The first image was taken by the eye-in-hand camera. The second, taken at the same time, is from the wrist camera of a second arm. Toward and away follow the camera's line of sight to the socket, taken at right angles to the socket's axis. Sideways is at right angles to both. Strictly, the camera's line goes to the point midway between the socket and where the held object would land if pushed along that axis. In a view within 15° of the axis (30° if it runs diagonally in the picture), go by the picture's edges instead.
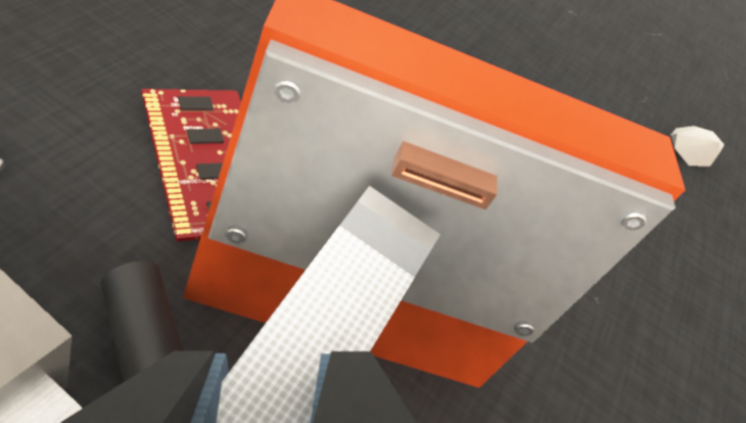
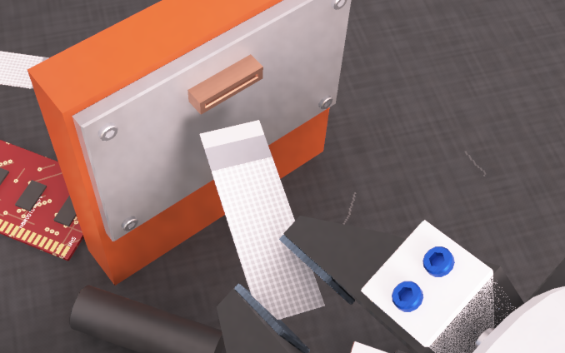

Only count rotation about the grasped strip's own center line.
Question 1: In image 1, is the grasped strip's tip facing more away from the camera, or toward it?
away
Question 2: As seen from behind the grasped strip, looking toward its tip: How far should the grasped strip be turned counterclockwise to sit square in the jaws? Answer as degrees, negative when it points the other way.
+22
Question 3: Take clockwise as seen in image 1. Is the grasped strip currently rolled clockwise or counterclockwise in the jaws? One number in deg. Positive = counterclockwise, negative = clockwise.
-22
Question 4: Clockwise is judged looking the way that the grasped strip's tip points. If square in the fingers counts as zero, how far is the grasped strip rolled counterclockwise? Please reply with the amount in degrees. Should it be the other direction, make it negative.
-22
